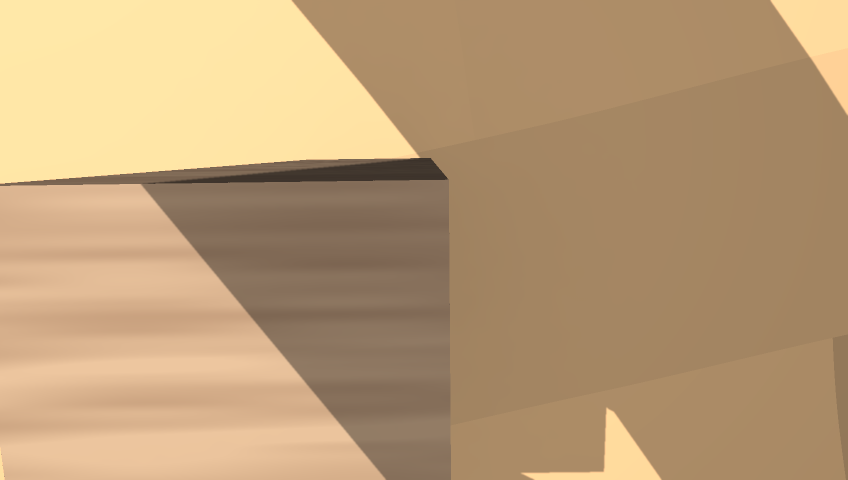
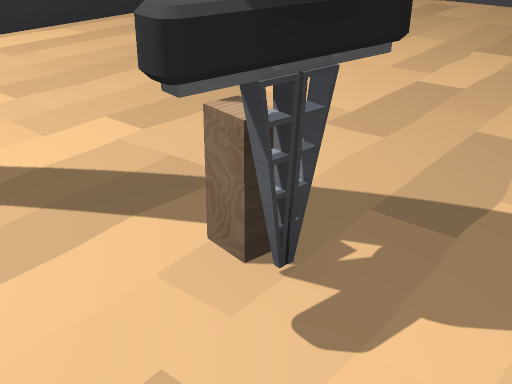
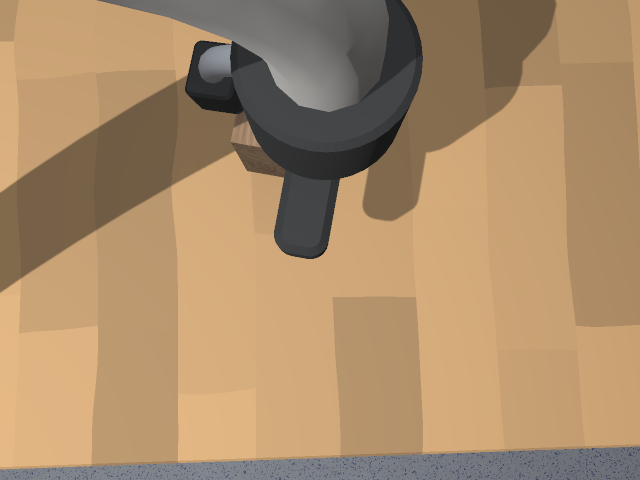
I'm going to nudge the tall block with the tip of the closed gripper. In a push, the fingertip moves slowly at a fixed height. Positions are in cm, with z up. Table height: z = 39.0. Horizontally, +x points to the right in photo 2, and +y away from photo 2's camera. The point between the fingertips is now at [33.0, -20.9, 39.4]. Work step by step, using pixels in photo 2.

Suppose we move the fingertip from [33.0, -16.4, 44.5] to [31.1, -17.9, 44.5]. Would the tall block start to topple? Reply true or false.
Center of mass: [241, 179]
Path: [283, 138] to [247, 149]
The push is 5.5 cm up, and the edge of the base is 1.1 cm past the center of mass.
Tipping takes table friction over about 0.2, and most tables have more.
Answer: true
